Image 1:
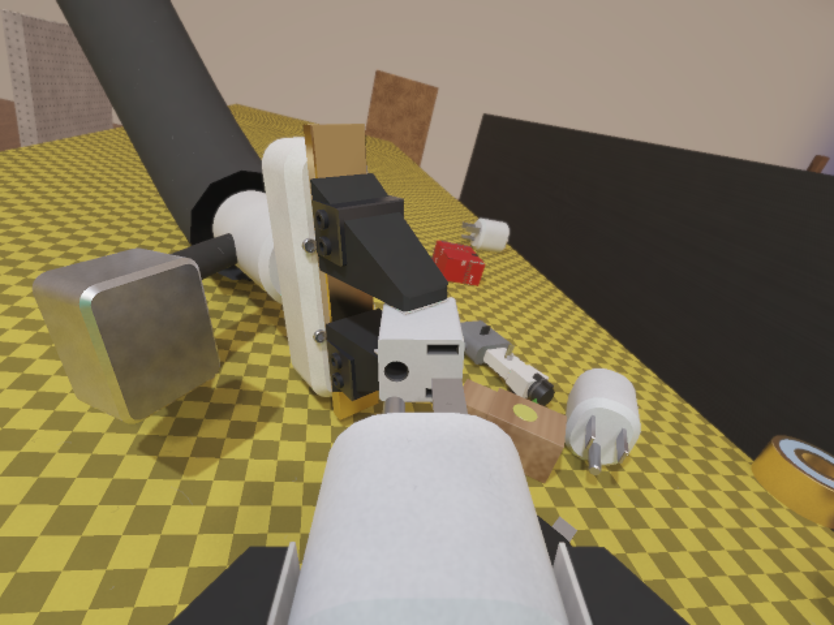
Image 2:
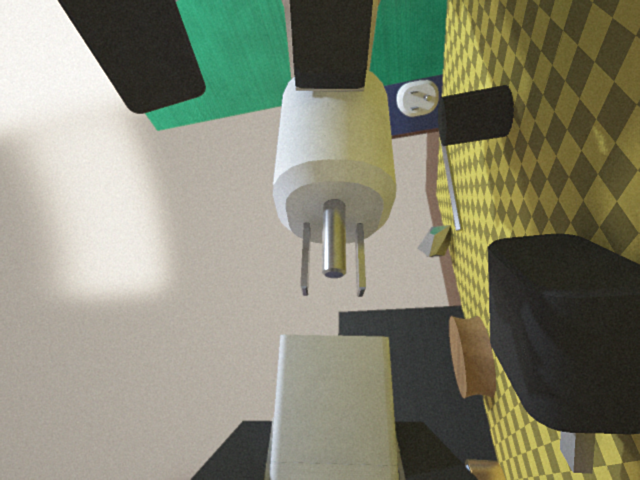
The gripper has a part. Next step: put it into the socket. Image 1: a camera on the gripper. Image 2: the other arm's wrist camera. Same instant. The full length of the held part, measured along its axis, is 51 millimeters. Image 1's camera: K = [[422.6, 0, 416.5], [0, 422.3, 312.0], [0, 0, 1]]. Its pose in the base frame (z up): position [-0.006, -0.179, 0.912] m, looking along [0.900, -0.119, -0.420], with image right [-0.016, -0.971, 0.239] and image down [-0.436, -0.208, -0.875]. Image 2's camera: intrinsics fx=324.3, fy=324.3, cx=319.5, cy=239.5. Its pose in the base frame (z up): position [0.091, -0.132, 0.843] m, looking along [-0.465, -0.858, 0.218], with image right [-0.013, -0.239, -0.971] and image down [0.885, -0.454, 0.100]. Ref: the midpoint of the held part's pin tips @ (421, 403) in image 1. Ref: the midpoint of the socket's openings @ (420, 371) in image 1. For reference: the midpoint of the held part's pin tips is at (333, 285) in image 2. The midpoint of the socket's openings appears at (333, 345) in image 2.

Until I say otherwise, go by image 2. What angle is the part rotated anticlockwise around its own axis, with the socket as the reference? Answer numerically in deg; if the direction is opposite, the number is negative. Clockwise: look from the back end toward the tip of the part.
0
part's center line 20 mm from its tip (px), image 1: (423, 476)
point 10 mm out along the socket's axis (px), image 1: (421, 397)
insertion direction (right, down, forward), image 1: [-0.01, -0.45, 0.90]
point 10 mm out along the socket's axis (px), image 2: (333, 295)
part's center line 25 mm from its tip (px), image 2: (333, 187)
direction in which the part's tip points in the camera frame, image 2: [-0.02, 0.89, -0.46]
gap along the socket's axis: 12 mm
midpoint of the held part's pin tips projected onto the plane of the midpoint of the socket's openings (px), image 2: (333, 345)
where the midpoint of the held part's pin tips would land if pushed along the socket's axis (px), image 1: (420, 371)
